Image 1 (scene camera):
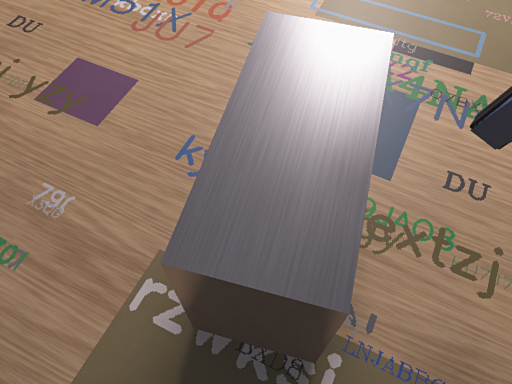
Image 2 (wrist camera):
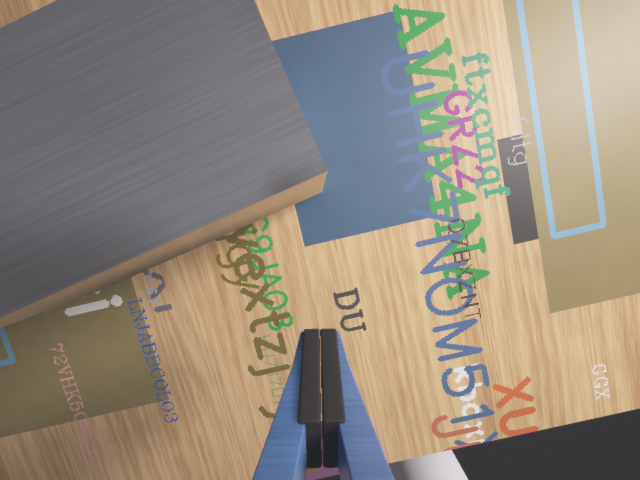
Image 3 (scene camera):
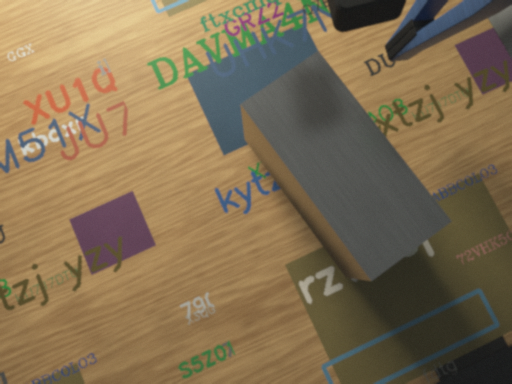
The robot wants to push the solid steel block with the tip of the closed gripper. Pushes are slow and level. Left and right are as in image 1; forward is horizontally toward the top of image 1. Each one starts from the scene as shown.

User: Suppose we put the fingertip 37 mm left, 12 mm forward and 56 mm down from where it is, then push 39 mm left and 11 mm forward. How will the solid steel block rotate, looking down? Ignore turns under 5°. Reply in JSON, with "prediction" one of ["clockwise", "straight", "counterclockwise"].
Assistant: {"prediction": "counterclockwise"}

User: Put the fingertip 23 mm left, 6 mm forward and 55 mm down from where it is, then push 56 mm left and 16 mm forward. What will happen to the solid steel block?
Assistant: It slides, and turns counterclockwise by about 20° (seen from above).

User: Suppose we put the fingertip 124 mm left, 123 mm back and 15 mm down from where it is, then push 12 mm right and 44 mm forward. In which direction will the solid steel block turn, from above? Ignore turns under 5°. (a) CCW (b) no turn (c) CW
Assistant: b

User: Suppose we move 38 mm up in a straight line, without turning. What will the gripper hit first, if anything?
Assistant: Nothing
